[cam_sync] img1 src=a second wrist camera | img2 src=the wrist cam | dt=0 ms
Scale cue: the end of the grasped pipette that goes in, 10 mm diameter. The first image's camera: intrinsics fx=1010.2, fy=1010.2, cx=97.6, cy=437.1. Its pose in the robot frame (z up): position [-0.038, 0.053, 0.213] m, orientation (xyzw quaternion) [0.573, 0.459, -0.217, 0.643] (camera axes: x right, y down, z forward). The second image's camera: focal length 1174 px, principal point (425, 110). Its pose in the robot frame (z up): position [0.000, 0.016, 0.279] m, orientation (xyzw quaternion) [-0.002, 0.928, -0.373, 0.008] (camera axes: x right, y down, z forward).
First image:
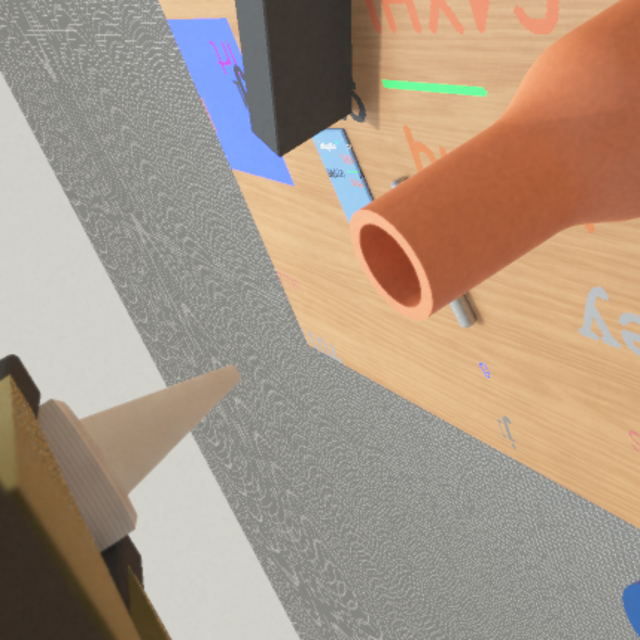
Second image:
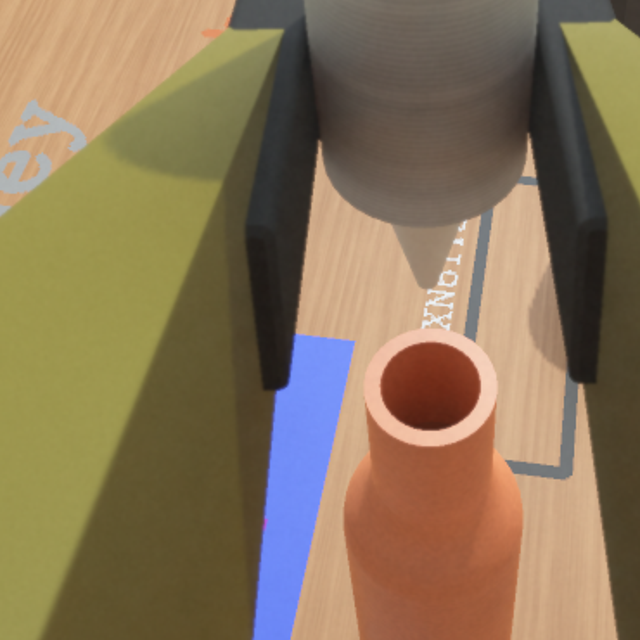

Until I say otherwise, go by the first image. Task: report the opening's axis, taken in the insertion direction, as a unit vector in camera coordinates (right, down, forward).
[0.84, -0.54, 0.08]
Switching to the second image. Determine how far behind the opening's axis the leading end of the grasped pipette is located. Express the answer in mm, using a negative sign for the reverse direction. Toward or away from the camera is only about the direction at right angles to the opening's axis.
-2
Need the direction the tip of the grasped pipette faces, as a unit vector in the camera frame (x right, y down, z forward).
[0.01, 0.69, 0.72]
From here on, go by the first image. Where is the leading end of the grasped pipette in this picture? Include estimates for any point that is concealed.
(236, 371)
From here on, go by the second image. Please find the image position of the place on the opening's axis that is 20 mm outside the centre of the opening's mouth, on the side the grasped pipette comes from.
(428, 276)
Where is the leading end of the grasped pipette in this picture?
(427, 280)
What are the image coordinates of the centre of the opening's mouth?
(430, 385)
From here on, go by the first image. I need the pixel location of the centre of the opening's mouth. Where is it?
(389, 266)
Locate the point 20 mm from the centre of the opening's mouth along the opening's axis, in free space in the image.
(243, 359)
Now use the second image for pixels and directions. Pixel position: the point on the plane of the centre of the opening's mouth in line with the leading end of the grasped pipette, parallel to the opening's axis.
(429, 399)
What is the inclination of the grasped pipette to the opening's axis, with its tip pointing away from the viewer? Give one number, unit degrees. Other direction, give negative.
0
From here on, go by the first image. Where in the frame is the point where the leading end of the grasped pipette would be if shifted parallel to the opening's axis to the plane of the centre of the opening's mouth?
(398, 267)
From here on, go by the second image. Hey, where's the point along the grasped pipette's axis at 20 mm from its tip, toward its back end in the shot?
(424, 137)
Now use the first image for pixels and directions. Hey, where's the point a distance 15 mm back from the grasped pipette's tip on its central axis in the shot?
(122, 445)
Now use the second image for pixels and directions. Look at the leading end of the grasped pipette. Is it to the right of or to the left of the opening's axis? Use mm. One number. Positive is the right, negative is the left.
0
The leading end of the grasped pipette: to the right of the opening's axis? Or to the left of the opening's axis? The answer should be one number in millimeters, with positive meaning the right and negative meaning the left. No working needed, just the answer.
0
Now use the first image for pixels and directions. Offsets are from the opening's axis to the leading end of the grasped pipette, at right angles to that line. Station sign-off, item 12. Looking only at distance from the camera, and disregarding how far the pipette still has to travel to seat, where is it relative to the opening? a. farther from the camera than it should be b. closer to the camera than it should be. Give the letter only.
b
